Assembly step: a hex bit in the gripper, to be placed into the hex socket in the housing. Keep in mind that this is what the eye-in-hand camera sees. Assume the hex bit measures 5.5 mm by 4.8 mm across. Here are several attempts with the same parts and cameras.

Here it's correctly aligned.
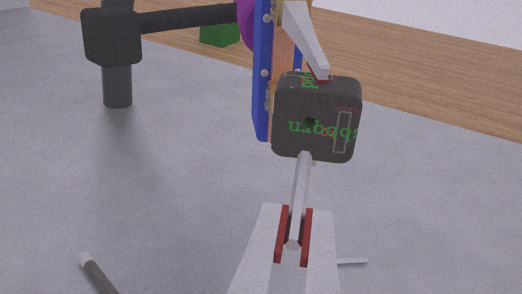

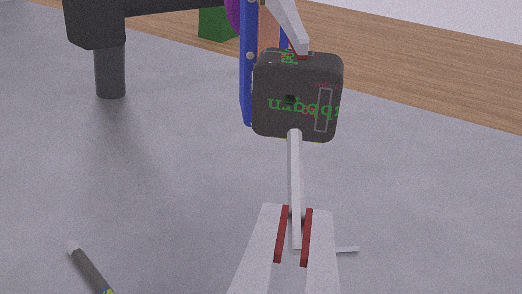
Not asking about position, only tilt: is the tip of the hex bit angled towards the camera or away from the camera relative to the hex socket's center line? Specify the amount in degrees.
19° towards
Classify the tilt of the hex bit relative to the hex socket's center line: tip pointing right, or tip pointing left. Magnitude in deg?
10° left
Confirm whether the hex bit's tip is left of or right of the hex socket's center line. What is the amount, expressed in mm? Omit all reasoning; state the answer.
4.3 mm right
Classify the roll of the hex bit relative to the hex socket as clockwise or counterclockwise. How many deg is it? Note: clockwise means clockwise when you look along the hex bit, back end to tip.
5° counterclockwise
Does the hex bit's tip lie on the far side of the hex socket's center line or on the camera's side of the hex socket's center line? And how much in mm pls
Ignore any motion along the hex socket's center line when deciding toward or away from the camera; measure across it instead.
1.9 mm to the camera's side
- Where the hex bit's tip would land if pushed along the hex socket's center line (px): [300, 98]

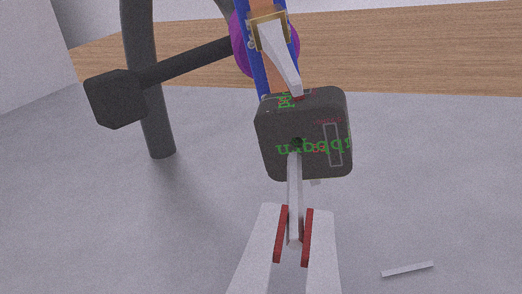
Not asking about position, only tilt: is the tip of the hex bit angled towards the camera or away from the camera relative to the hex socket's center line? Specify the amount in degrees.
2° away
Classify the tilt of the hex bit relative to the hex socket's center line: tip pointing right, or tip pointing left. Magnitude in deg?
6° left
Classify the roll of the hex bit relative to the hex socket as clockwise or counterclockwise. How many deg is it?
0°
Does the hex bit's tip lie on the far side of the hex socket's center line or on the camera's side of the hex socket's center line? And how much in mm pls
1.3 mm to the camera's side
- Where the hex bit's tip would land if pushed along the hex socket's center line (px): [297, 139]

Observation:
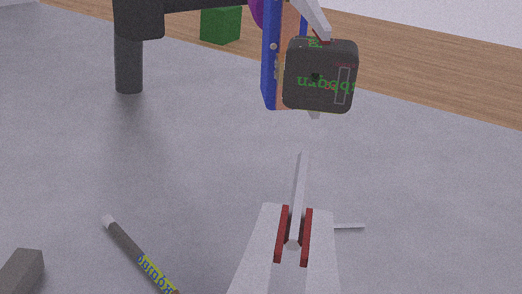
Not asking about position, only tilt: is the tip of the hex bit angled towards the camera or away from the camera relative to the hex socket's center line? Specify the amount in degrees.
0°
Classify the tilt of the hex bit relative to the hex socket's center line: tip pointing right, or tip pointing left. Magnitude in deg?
0°
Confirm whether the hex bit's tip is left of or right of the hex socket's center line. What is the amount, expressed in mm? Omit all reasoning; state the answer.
0.2 mm right
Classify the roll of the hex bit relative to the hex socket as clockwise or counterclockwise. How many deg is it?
0°
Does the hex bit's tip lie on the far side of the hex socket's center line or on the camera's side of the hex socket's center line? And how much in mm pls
0.1 mm to the camera's side
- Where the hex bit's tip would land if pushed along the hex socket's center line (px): [315, 77]

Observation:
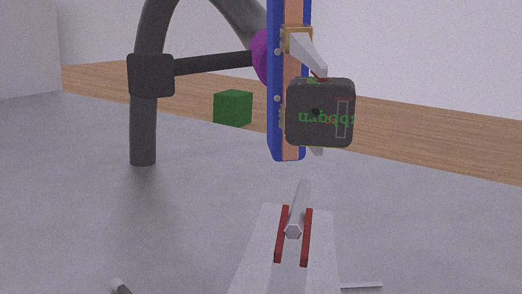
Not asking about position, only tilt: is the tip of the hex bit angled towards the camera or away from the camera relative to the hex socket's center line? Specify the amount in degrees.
11° away
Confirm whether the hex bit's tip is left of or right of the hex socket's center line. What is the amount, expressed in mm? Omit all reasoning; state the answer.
0.9 mm right
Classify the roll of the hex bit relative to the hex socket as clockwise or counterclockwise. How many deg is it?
2° counterclockwise
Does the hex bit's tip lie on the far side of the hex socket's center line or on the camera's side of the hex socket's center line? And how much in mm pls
5.3 mm to the far side
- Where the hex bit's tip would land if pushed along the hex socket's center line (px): [315, 122]

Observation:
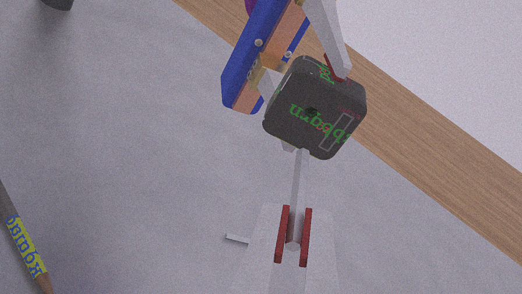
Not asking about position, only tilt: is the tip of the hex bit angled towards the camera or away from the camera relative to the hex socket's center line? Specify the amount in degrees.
2° towards
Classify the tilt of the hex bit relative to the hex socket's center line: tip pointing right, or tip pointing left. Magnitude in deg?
1° left
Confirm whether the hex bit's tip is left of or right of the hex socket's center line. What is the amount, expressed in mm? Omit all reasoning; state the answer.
0.8 mm left
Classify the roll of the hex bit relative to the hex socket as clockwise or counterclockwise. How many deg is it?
1° counterclockwise
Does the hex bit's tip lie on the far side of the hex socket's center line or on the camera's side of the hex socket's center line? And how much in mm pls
1.7 mm to the far side
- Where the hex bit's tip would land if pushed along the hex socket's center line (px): [308, 115]
